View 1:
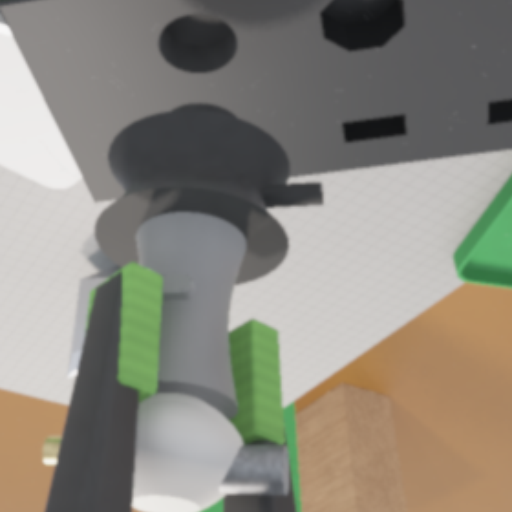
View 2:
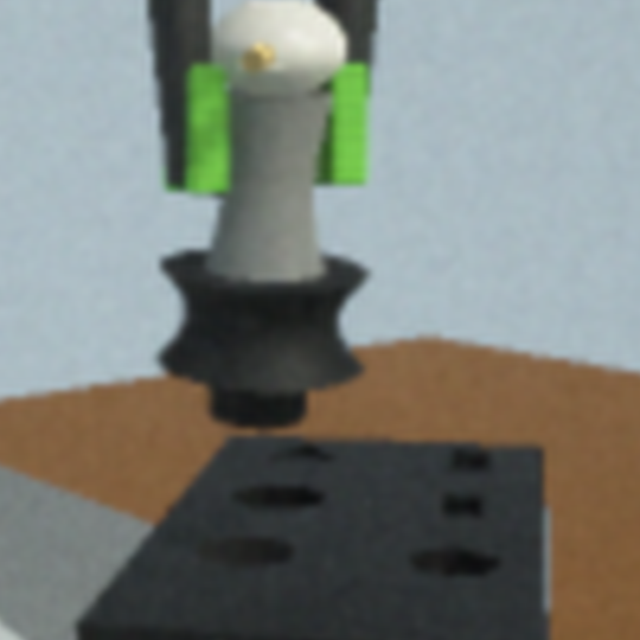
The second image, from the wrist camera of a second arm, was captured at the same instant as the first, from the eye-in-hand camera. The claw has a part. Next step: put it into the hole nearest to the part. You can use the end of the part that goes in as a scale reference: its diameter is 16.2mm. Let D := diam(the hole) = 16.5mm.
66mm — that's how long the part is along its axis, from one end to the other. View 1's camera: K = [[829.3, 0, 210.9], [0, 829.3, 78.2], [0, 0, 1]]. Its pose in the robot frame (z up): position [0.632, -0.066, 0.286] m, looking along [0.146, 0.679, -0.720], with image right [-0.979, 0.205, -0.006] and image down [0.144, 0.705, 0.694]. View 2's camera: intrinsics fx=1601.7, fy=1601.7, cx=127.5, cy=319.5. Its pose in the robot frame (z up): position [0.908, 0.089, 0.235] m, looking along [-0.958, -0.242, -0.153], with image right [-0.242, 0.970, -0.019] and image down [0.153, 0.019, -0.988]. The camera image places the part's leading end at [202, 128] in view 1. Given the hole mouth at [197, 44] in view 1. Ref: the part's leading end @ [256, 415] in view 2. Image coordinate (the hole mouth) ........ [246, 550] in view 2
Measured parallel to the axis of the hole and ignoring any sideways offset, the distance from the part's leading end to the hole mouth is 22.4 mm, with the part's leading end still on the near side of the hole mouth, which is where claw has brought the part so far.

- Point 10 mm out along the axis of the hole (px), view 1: [197, 78]
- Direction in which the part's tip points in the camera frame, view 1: [0.07, -0.75, 0.66]
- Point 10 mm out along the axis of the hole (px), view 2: [246, 491]
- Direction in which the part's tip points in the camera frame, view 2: [-0.03, 0.97, 0.25]
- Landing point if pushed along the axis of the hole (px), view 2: [257, 549]
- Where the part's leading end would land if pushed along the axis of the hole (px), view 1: [204, 49]
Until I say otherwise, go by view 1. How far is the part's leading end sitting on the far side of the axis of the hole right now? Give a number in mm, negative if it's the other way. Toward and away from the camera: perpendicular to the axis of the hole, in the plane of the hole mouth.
+1.4
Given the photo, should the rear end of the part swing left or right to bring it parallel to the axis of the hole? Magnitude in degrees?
4° right
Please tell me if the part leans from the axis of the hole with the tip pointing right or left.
Right
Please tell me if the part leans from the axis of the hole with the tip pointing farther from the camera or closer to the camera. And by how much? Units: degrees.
5° closer
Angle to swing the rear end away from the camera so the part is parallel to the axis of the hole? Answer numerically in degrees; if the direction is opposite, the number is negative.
-5
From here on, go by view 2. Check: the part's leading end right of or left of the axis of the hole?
Right
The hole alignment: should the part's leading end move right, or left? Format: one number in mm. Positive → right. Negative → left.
-1.7
